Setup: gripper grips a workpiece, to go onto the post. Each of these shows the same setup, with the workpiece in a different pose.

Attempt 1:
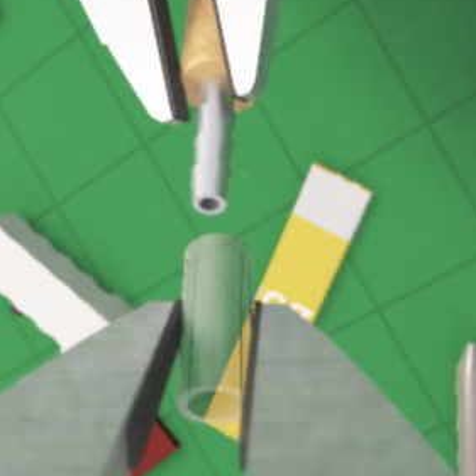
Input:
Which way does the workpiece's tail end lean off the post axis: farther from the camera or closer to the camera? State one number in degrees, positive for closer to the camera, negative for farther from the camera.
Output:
6.0
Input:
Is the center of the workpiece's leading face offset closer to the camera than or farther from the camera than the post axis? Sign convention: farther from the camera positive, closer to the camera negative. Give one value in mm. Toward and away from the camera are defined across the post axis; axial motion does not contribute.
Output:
-0.3
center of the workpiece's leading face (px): (219, 254)
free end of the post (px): (209, 204)
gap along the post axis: 9.7 mm

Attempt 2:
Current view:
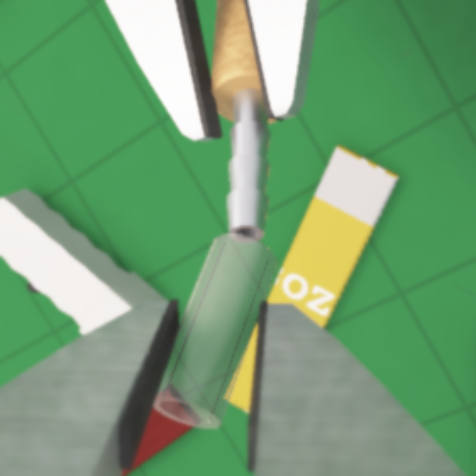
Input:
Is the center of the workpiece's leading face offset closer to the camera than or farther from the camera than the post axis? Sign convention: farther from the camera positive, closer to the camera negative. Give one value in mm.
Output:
-1.3
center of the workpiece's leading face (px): (246, 252)
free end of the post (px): (246, 234)
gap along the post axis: 3.9 mm

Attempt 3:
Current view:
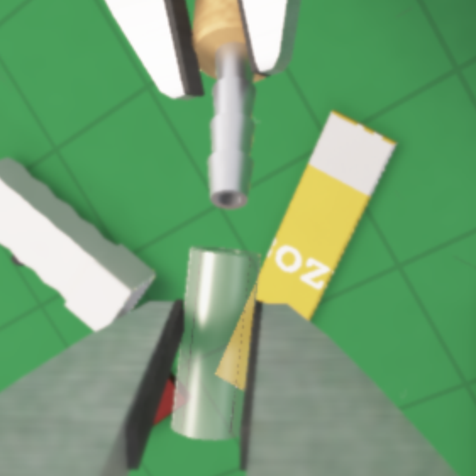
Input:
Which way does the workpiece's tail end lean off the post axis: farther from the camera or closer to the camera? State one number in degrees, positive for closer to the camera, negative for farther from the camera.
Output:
-32.3
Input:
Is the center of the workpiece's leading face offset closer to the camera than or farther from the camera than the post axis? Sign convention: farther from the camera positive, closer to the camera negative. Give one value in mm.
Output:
4.2
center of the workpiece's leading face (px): (226, 250)
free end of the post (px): (229, 199)
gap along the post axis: 6.0 mm

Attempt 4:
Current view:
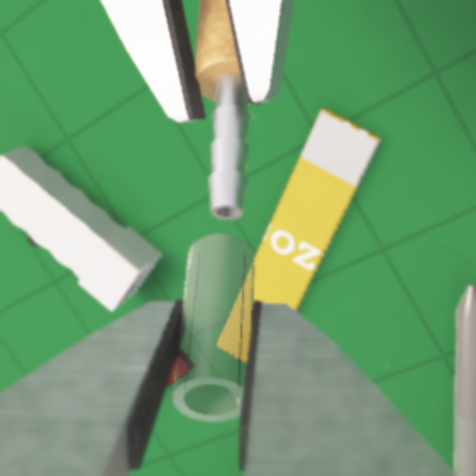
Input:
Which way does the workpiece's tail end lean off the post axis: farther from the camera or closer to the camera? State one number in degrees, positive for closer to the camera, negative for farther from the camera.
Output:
19.2
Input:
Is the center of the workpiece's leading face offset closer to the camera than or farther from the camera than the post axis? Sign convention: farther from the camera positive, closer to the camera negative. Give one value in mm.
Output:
-8.0
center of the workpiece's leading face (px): (222, 256)
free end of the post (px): (227, 212)
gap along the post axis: 11.8 mm
